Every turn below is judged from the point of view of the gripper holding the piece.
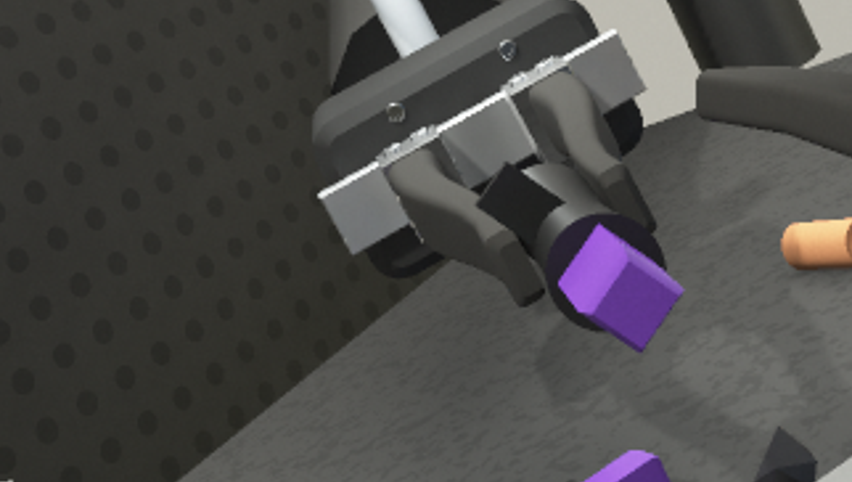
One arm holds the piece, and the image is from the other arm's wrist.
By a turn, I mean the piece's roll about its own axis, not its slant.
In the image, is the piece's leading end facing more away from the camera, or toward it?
Toward
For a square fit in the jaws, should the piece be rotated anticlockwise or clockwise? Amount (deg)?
26° anticlockwise
